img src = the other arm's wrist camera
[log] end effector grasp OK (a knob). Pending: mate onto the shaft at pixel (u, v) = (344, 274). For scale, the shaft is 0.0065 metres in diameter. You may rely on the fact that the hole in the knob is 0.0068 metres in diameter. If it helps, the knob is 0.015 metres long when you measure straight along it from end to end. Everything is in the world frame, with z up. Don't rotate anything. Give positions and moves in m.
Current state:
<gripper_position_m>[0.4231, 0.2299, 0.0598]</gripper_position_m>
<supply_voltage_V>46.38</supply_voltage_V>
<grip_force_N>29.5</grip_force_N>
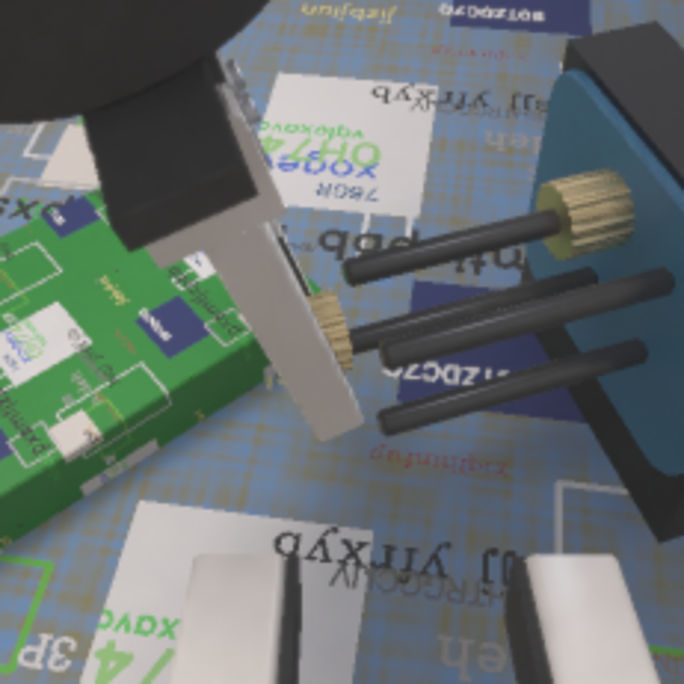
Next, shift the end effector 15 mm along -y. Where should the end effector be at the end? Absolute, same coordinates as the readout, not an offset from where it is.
[0.4231, 0.2149, 0.0598]
